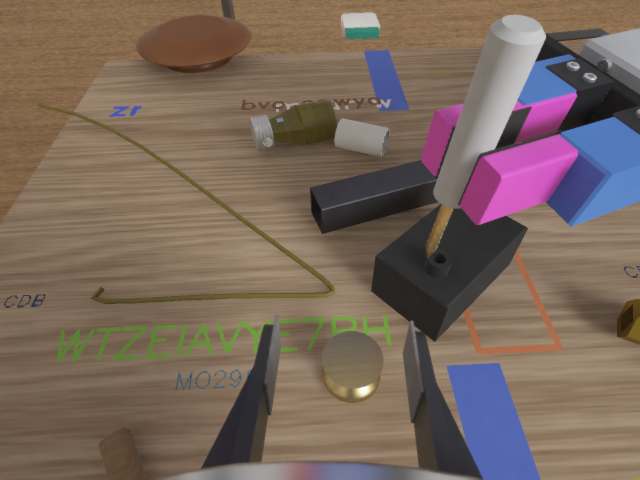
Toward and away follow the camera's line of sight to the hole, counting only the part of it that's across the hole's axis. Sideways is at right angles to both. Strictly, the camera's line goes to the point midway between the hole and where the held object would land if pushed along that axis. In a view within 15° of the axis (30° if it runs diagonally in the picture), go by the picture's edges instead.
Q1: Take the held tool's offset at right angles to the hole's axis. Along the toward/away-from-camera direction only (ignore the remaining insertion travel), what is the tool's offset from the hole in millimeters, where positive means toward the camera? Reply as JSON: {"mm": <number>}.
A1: {"mm": 2.4}
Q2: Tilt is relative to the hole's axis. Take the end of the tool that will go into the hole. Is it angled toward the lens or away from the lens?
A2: Away from the lens
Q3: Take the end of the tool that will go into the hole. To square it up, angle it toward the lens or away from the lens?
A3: Toward the lens
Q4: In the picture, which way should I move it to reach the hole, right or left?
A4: right
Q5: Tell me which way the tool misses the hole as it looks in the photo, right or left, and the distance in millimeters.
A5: Left, 5.1 millimeters
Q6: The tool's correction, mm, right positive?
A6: 5.1 mm
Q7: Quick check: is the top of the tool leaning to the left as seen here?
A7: No.
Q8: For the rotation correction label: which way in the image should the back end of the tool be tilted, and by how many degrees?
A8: Left, 4°
